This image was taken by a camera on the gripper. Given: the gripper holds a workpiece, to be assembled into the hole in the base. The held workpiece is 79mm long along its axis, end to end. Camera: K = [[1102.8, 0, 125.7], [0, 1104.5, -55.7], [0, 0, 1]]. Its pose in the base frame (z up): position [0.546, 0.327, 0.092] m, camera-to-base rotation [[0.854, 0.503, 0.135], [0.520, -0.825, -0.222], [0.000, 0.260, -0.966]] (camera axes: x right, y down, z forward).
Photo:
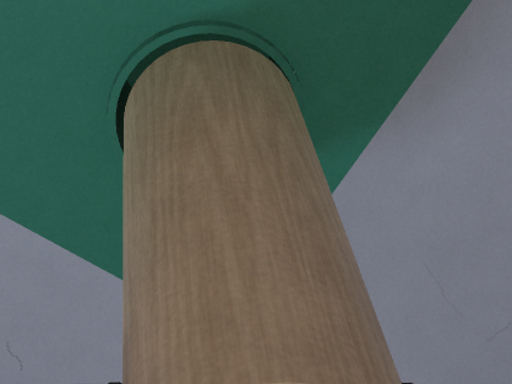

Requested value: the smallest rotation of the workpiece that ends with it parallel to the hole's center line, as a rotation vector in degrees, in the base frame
[0, 0, 0]

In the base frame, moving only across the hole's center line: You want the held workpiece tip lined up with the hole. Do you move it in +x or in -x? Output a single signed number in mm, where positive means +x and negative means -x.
-0.5

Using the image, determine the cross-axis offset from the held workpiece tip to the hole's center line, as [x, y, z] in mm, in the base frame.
[-0.5, -0.4, 0.0]

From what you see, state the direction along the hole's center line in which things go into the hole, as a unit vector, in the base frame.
[0.00, 0.00, -1.00]

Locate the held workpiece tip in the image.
(211, 123)

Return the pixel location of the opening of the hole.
(206, 119)

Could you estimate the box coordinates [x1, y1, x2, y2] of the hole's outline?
[116, 34, 297, 201]

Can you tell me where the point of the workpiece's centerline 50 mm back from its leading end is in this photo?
(245, 317)

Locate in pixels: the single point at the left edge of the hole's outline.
(117, 134)

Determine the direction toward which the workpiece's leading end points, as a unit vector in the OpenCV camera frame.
[0.00, -0.27, 0.96]

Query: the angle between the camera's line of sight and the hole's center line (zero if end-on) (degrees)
24.4°

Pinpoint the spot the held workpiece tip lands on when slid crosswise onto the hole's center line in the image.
(207, 123)

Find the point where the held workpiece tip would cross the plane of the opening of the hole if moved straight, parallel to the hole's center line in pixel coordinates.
(210, 119)
